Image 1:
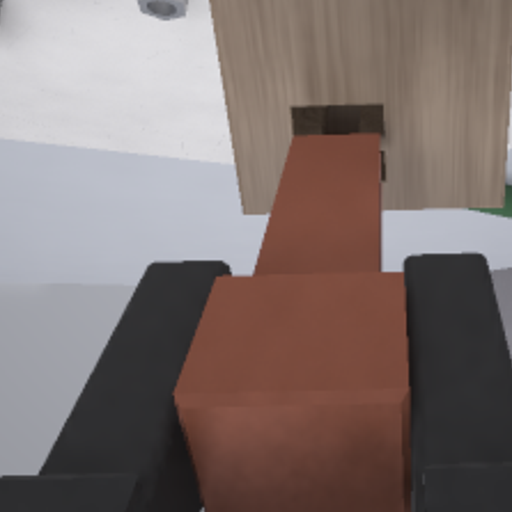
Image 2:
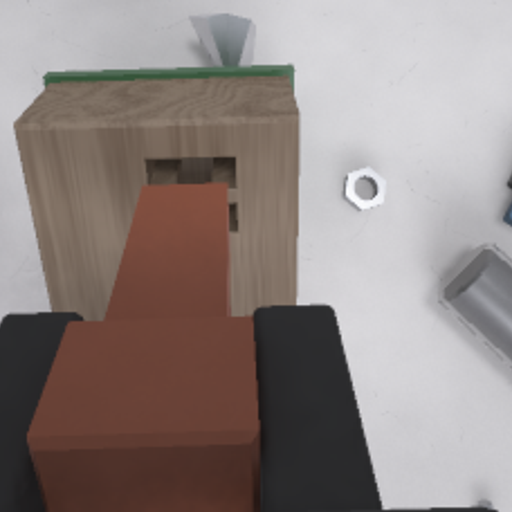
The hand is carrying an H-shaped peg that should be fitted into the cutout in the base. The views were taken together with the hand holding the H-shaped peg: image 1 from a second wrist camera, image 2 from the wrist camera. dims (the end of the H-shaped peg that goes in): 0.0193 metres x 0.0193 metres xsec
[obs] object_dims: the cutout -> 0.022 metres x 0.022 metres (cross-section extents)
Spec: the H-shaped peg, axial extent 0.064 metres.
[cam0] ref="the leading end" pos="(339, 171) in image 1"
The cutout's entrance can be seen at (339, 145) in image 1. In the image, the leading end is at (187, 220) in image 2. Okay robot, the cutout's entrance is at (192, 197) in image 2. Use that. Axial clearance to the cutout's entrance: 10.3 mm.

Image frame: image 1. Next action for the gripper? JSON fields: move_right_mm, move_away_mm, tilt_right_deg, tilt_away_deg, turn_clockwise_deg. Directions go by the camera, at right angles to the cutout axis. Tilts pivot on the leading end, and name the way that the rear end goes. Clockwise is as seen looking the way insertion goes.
{"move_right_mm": -0.6, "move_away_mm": -0.3, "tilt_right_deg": 0, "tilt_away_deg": 0, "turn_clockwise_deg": 0}
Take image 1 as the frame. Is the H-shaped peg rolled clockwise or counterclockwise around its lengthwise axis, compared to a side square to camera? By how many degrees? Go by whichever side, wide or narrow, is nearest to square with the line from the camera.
Counterclockwise, 10°
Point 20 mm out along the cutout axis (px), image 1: (333, 196)
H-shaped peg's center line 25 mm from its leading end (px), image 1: (329, 248)
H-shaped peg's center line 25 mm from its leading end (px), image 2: (178, 295)
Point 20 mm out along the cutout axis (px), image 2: (186, 247)
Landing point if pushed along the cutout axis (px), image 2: (190, 196)
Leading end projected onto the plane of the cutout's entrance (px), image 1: (341, 146)
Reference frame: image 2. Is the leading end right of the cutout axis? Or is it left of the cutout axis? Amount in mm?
Left, 0.6 mm
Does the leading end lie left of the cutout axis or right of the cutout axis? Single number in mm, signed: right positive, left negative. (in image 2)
-0.6
